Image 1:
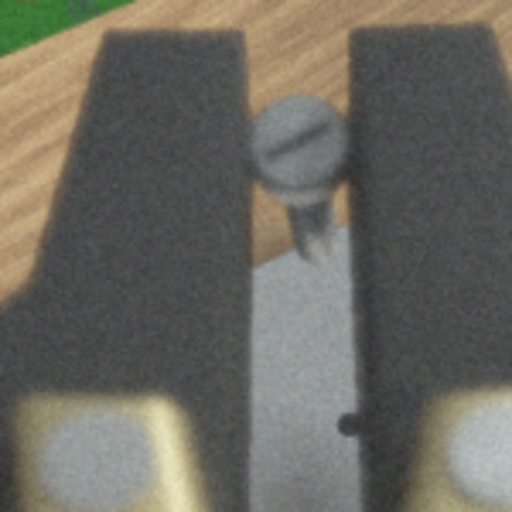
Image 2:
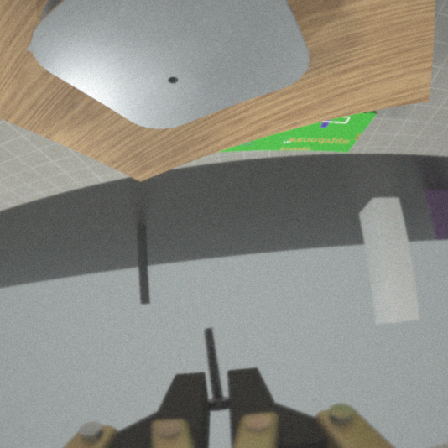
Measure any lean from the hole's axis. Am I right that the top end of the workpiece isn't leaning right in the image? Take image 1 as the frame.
Yes

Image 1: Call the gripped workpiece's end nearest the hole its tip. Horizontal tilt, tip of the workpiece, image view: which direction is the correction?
Left

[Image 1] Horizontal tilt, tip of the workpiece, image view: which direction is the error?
Right

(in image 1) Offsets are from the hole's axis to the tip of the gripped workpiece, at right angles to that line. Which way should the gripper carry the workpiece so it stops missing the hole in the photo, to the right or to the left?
It should carry it to the right.

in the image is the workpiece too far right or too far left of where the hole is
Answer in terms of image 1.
too far left

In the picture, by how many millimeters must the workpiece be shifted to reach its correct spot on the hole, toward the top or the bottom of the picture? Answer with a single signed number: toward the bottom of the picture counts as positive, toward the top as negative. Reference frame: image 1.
+2.9 mm

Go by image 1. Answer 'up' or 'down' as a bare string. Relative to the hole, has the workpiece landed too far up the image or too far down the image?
up
